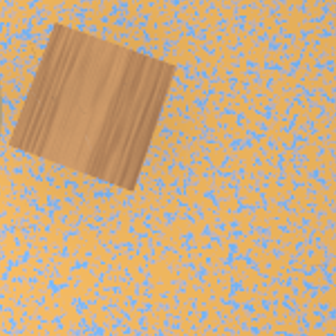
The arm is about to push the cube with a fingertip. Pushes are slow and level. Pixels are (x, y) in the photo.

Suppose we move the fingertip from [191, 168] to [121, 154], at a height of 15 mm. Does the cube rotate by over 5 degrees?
Yes
